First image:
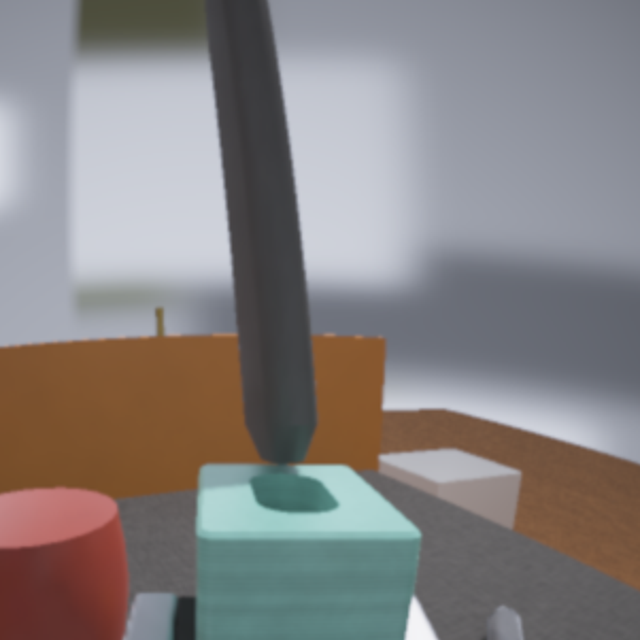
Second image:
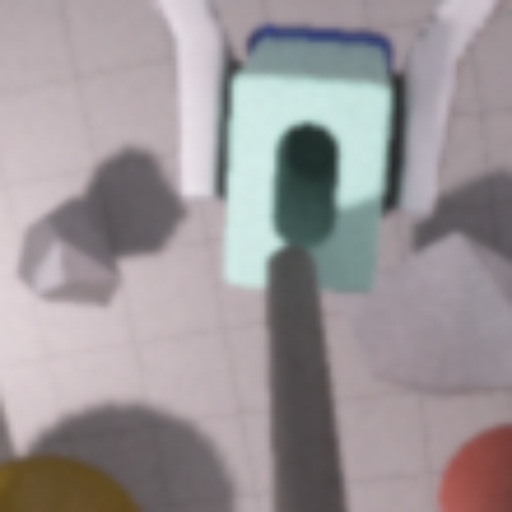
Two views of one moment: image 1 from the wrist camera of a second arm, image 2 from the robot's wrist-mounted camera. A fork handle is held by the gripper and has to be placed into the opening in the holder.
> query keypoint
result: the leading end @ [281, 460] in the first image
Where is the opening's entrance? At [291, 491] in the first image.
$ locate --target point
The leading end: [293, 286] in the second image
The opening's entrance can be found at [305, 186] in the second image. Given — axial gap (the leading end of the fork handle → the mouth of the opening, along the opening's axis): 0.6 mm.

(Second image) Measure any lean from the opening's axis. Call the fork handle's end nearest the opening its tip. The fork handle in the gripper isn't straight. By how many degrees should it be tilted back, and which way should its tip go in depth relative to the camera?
5°, tip away from the camera
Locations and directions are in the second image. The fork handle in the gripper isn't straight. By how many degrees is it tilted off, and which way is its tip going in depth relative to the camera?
5°, tip toward the camera
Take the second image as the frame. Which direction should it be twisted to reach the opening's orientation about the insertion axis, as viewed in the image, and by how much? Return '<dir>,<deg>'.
clockwise,11
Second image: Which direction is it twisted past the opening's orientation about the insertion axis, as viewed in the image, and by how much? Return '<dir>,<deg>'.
counterclockwise,11
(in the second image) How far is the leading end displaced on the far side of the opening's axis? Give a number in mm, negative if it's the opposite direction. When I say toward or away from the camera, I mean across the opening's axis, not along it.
+11.4
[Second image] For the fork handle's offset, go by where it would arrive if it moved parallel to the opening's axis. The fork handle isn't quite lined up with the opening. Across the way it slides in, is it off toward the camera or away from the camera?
away
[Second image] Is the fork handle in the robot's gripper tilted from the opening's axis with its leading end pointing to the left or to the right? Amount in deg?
5° left
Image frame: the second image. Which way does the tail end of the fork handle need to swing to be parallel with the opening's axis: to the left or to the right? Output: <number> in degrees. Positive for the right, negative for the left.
-5
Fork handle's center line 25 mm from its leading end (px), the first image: [262, 233]
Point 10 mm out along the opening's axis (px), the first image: [294, 378]
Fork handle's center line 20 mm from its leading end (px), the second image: [300, 365]
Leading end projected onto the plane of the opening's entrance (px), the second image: [293, 284]
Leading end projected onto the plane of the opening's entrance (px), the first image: [281, 465]
